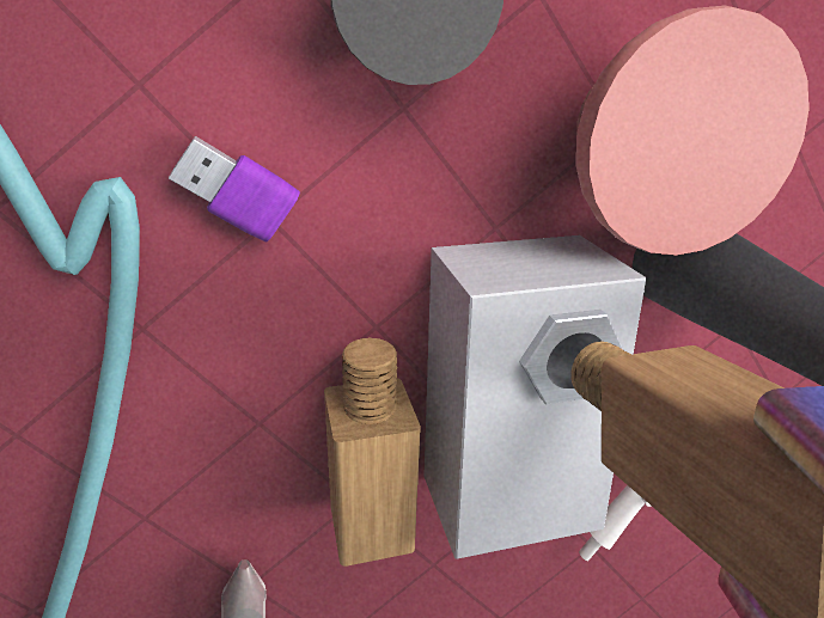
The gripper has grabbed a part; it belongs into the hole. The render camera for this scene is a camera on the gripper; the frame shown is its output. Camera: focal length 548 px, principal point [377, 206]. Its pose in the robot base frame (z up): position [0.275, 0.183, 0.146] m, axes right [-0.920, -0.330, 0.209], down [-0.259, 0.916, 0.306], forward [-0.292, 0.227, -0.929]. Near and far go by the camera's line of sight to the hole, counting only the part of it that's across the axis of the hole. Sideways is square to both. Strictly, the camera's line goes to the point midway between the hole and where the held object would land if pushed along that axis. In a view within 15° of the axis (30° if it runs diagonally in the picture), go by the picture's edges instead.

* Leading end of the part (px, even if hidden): [596, 370]
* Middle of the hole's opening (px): [576, 361]
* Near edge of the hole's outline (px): [558, 343]
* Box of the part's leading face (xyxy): [571, 342, 621, 397]
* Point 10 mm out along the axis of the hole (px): [598, 384]
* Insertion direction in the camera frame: [-0.21, -0.31, 0.93]
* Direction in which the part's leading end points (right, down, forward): [-0.23, -0.11, 0.97]
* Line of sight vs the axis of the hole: 46 degrees
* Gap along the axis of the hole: 5.1 mm
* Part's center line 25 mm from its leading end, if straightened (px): [665, 438]
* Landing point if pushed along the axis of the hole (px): [585, 358]
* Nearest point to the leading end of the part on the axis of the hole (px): [587, 372]

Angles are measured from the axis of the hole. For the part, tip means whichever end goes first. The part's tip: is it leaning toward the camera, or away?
away

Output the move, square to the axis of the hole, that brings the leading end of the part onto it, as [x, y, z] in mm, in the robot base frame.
[2.4, 1.2, 0.0]

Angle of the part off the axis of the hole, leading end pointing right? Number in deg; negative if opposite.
-9

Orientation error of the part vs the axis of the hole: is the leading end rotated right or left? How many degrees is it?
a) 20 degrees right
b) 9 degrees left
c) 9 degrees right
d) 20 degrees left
b

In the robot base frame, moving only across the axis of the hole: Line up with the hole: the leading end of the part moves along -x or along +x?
+x

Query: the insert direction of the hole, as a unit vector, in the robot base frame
[0.00, 0.00, -1.00]

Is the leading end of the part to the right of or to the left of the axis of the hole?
Right

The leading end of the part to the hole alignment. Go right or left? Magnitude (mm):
2.2 mm left
